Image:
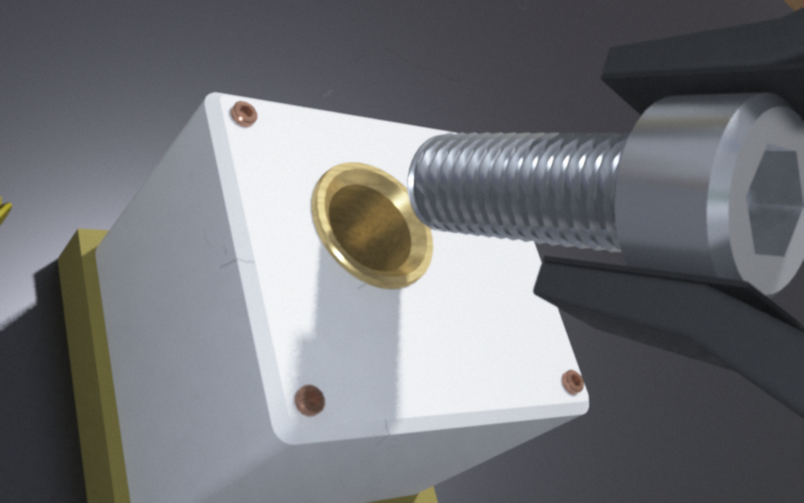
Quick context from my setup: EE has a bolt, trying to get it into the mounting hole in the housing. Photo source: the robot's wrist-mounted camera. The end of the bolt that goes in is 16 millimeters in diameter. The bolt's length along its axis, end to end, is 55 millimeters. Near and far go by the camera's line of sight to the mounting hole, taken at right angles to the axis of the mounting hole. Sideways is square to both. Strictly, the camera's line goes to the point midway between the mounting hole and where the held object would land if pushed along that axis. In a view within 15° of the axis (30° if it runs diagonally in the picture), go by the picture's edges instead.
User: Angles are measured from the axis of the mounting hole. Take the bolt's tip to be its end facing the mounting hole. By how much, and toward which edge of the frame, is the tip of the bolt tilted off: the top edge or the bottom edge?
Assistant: 29° toward the top edge

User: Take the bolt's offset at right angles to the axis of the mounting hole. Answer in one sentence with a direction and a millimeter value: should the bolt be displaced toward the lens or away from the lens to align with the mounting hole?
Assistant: It should be displaced 1 mm toward the lens.

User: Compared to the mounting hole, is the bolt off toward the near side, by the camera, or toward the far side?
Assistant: Toward the far side, 1 mm.

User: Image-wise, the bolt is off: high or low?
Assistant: Low

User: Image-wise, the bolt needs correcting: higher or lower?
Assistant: Higher
